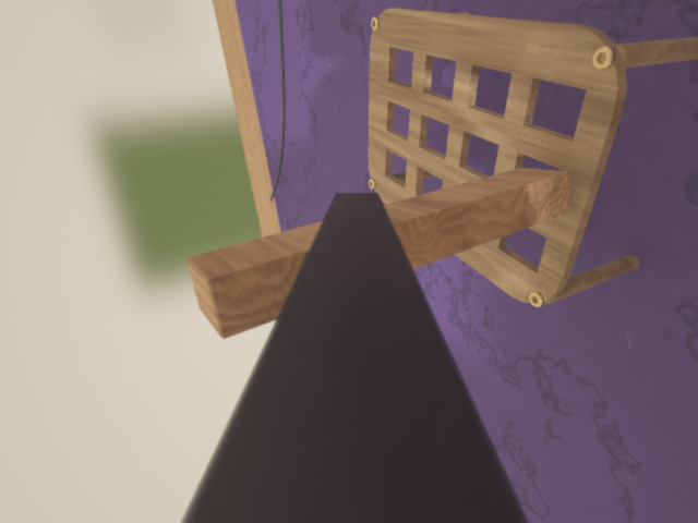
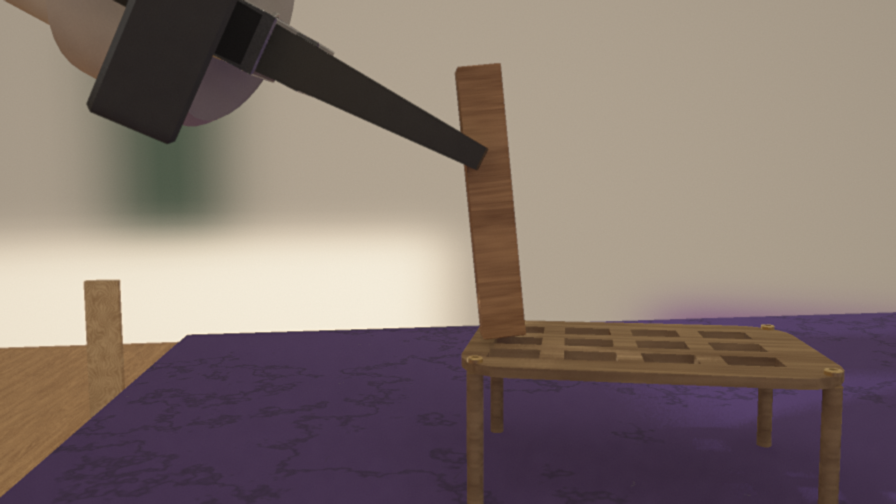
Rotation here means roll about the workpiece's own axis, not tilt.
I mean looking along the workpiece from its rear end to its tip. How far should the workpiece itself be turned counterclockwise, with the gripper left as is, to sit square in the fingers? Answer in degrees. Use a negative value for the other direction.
-13
